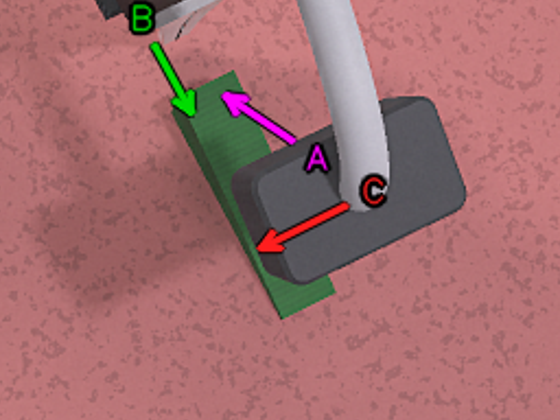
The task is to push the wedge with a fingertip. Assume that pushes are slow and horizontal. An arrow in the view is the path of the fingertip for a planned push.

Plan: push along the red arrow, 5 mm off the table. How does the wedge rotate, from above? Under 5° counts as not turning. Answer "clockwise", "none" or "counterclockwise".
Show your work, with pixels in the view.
The push goes from (345, 206) to (261, 248).
In the view, it goes mostly left.
The center of mass is at (241, 171).
The push's line passes below the center of mass.
Pushing left, below the center of mass, turns it clockwise.
Answer: clockwise
